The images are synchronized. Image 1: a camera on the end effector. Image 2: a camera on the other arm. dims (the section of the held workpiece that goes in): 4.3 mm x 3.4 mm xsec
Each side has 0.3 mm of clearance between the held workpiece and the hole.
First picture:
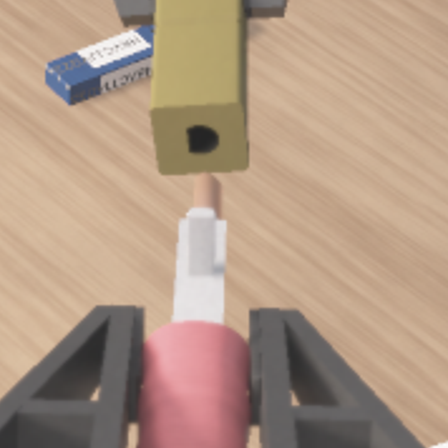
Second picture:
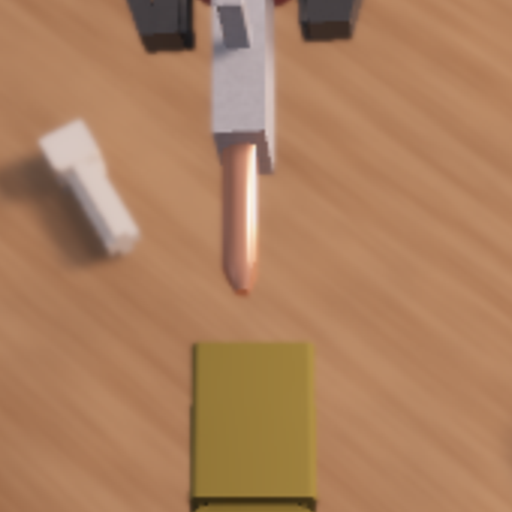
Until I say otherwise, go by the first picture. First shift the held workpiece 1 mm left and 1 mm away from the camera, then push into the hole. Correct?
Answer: Not yet. Tilt the held workpiece's back end 9 degrees away from the camera, pivoting on its tip. Turn it 6 degrees counterclockwise, as seen from its back end. Then make that move, and guide it straight in.
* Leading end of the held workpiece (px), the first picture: (205, 178)
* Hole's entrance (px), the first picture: (199, 139)
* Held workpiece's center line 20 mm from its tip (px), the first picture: (200, 278)
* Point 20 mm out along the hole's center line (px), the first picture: (197, 254)
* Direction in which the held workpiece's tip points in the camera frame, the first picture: [0.03, -0.56, 0.83]
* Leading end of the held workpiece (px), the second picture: (243, 292)
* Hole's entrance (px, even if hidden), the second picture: (252, 373)
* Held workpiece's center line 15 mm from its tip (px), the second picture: (243, 154)
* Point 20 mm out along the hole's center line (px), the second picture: (252, 201)
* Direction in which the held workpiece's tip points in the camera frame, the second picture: [0.00, 0.93, -0.36]
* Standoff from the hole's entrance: 8 mm
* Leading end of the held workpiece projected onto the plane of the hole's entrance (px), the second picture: (242, 367)
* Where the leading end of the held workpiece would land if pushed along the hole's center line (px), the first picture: (206, 132)
